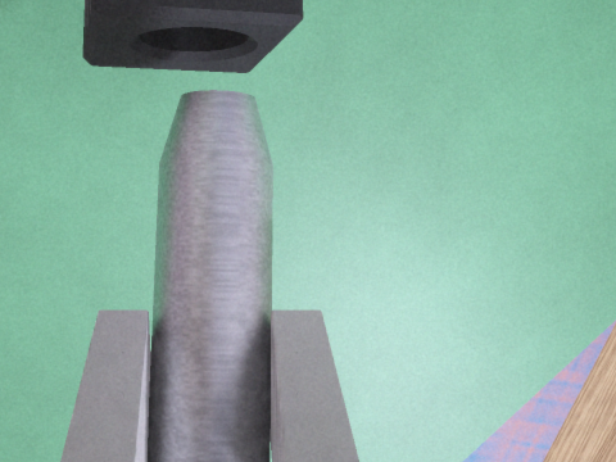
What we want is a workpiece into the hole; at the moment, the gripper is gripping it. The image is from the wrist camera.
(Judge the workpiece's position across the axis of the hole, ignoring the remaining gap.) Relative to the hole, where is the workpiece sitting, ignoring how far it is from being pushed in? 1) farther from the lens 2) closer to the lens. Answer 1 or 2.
2
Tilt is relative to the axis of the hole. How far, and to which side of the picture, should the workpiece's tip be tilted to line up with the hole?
2° to the left
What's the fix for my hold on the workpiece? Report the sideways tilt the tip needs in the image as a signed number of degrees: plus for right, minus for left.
-2°
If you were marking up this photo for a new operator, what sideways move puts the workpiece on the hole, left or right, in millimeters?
Left, 4.9 mm
